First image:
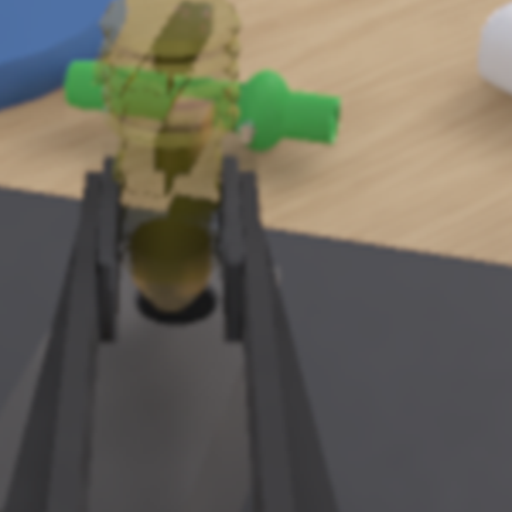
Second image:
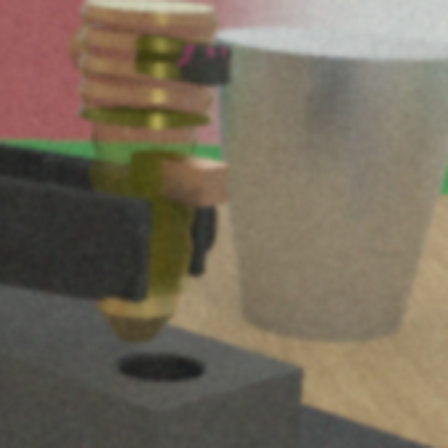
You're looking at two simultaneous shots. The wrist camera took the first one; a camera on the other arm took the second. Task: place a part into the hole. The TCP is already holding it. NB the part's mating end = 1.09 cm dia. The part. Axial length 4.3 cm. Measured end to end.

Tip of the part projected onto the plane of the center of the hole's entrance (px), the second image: (134, 359)
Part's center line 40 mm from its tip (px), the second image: (149, 30)
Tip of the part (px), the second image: (135, 337)
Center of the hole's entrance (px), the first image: (176, 299)
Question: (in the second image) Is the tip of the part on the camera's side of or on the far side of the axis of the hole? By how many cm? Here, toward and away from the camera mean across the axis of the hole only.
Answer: Far side, 0.28 cm
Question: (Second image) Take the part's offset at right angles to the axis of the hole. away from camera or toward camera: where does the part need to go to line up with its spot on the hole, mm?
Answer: toward camera, 2.8 mm
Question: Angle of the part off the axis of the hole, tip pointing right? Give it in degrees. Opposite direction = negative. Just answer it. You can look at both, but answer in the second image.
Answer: 0.0
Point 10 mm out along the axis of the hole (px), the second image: (164, 292)
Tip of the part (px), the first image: (170, 300)
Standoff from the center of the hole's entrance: 0.30 cm
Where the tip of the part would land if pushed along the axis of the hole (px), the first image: (170, 318)
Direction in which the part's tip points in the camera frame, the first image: [0.00, 0.85, 0.53]
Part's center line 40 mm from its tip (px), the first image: (170, 35)
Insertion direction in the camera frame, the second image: [-0.07, 0.97, 0.23]
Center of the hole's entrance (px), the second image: (161, 367)
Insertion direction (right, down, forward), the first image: [0.00, 0.85, 0.53]
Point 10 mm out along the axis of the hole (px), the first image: (176, 240)
